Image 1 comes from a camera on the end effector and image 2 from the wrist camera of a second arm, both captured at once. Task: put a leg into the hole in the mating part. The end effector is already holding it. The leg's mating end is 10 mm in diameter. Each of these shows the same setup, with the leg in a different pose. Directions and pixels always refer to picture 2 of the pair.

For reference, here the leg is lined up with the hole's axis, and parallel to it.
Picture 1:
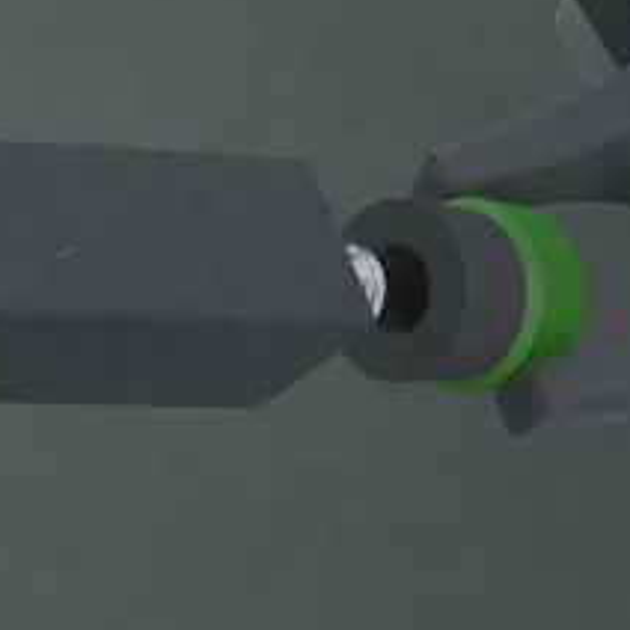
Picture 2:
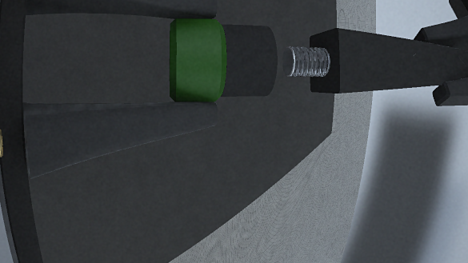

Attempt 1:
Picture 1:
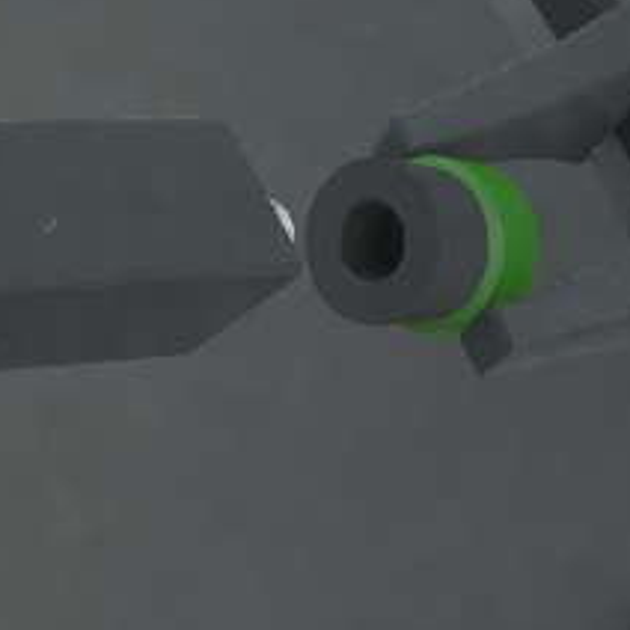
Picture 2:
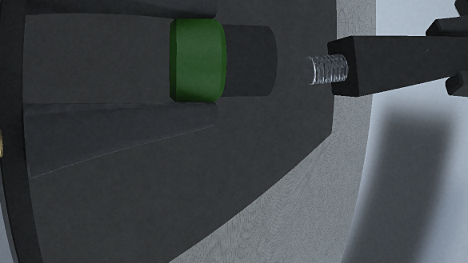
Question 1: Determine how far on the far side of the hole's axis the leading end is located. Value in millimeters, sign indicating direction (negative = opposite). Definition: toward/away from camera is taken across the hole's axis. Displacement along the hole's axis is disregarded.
3.8
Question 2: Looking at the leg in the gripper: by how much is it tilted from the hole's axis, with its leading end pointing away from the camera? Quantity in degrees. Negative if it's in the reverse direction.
4
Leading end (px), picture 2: [308, 70]
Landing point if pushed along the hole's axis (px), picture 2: [261, 70]
